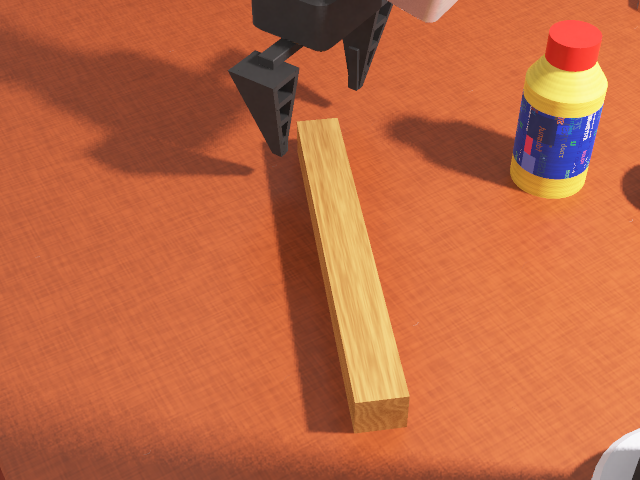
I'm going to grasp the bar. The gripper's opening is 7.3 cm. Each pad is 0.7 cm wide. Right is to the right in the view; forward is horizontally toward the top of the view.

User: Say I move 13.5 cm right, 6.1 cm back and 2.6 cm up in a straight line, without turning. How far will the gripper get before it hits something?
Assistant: About 1.0 cm
